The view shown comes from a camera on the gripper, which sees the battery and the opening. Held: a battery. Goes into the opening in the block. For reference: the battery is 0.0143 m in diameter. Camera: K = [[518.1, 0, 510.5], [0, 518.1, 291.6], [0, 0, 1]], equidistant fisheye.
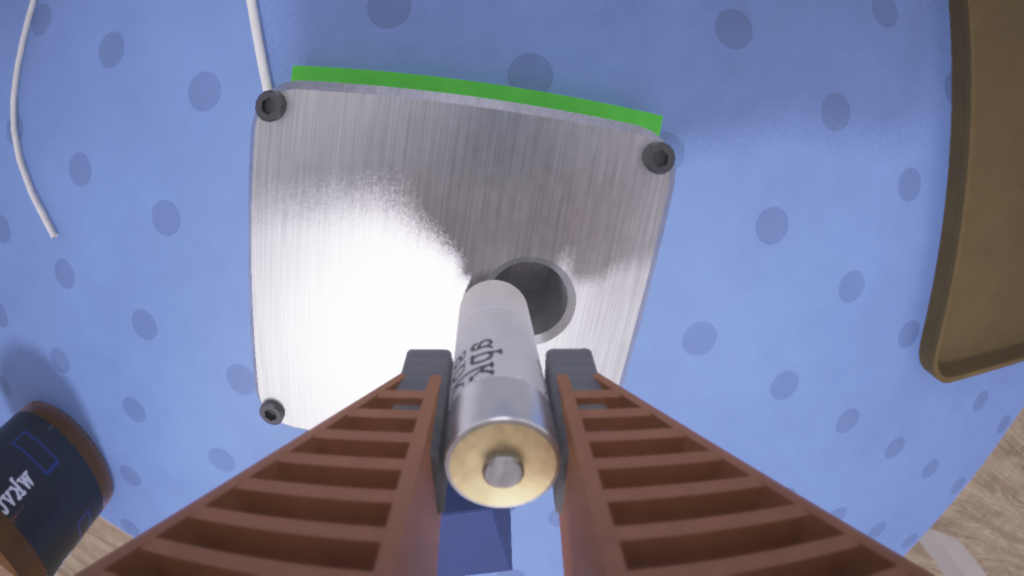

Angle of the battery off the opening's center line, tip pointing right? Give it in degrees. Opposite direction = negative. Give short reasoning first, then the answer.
Tip at (493, 312)
50 mm back along its center line: (503, 467)
If it were straight, that would be at (490, 474)
The difference has a component of 13.7 px right
At about 8.32 px/mm, that's 13.7 / 8.32 = 1.6 mm
Its tail end leans asin(1.6 / 50) = 2° that way, so its tip points left
Answer: -2
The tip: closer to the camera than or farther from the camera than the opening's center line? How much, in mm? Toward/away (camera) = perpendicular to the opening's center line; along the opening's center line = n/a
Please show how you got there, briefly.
Tip at (493, 312), opening at (528, 302)
Gap along the axis ≈ 2.3 mm
Pushed straight in, it lands at (493, 308)
Its miss has a component of 3.3 px farther from the camera
Scale that way ≈ 4.41 px/mm
Offset = 3.3 / 4.41 = 0.7 mm
Answer: Farther, 0.7 mm
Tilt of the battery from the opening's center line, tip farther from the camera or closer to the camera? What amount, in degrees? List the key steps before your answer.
If it were straight, the battery would be seen about 23° from end-on
It's seen about 22° from end-on
Its tail end leans 23 - 22 = 1° closer to the camera, so its tip points farther from the camera
Answer: Farther, 1°
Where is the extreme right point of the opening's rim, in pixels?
(568, 300)
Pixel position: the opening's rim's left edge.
(488, 305)
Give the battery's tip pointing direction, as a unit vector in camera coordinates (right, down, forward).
[-0.05, -0.34, 0.94]
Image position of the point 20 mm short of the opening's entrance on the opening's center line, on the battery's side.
(534, 345)
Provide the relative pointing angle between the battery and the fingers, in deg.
6°
